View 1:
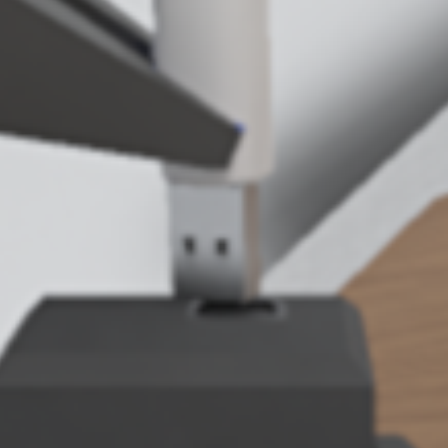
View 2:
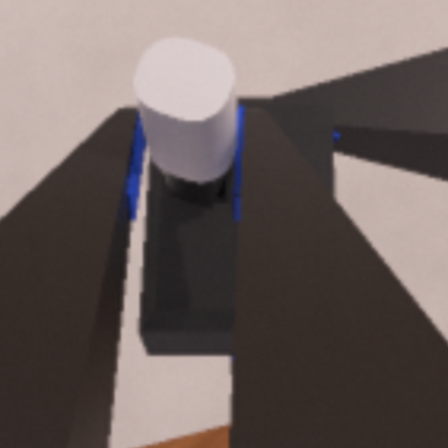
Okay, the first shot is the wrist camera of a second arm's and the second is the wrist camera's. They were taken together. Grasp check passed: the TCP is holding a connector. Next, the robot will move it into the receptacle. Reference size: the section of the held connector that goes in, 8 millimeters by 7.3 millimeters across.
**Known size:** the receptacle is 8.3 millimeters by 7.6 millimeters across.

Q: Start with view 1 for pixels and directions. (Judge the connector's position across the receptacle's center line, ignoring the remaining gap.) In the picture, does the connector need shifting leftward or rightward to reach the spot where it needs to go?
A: It needs shifting rightward.
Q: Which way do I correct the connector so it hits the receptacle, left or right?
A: right
